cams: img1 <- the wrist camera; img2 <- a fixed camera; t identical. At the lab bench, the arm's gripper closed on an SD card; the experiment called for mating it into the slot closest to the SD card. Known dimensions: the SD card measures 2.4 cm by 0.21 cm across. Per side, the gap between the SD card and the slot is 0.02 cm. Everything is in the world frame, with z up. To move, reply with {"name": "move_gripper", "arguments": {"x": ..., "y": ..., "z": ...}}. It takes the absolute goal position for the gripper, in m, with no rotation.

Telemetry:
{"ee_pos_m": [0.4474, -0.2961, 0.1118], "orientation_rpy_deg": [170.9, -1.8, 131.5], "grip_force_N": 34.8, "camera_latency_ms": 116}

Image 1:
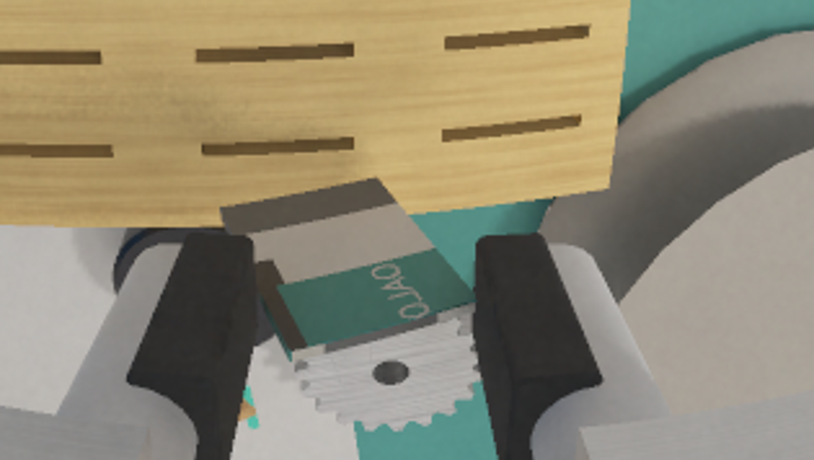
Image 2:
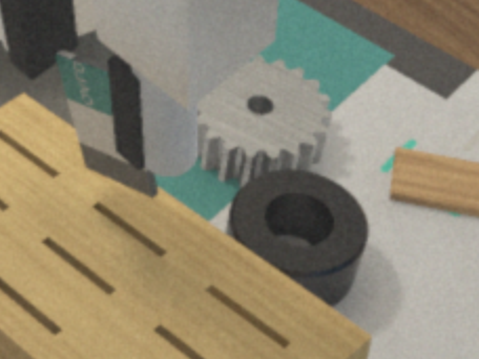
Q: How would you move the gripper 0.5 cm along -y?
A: {"name": "move_gripper", "arguments": {"x": 0.4474, "y": -0.3011, "z": 0.1118}}
